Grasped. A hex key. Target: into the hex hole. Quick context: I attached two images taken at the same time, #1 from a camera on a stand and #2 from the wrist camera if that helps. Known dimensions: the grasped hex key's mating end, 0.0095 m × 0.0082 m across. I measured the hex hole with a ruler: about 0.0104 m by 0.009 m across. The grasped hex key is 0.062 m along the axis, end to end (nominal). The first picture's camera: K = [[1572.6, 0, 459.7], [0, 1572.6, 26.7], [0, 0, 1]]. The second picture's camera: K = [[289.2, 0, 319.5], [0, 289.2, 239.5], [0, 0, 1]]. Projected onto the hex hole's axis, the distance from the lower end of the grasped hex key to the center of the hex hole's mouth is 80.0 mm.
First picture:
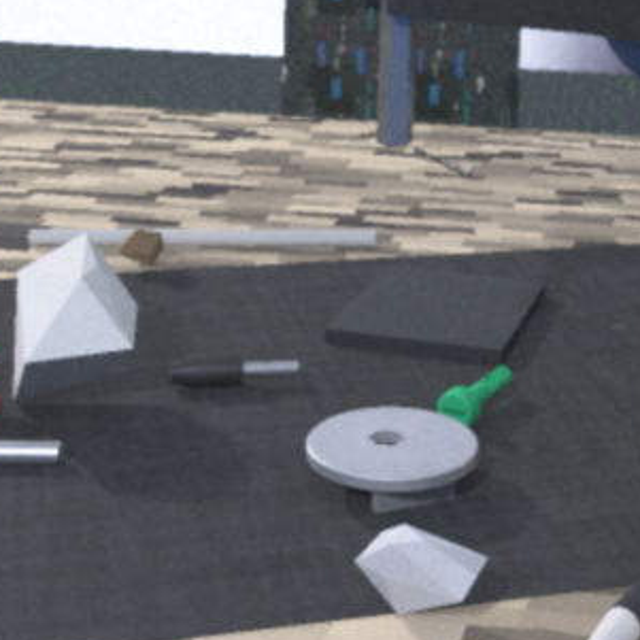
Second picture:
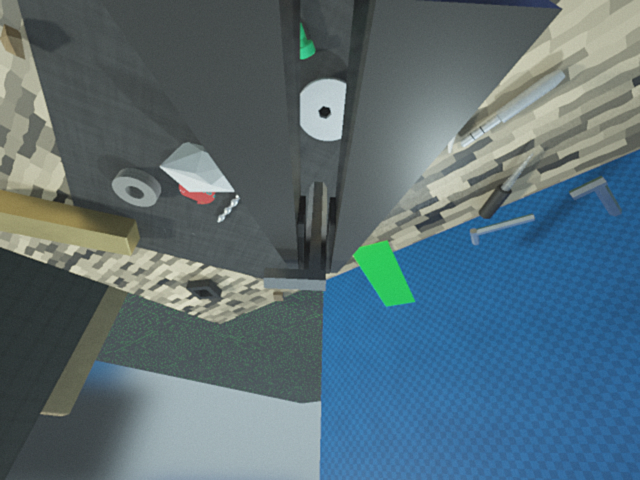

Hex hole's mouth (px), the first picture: (386, 437)
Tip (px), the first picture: (394, 143)
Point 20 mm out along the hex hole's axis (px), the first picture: (388, 366)
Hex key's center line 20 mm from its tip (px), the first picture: (397, 68)
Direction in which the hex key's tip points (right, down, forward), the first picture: [-0.04, 0.99, 0.15]
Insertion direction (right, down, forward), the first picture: [-0.03, 0.99, 0.16]
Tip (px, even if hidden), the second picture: (318, 187)
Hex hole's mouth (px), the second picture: (324, 112)
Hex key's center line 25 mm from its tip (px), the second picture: (316, 221)
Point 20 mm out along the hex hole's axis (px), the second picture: (324, 128)
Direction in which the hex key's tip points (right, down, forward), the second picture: [0.03, -0.78, 0.62]
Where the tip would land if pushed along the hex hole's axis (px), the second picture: (321, 110)
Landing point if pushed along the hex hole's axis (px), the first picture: (386, 433)
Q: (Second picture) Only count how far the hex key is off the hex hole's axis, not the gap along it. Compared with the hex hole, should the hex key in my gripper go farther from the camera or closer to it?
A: It should go farther from the camera.
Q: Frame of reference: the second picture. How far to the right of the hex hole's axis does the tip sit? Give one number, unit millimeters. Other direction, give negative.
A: -2.1
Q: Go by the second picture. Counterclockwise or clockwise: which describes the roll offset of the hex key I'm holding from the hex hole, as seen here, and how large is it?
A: Counterclockwise, 13°.
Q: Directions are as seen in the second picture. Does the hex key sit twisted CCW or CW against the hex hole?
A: It sits twisted 13° CCW.
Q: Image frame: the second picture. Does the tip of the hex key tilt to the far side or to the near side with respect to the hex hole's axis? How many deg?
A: 1° to the far side
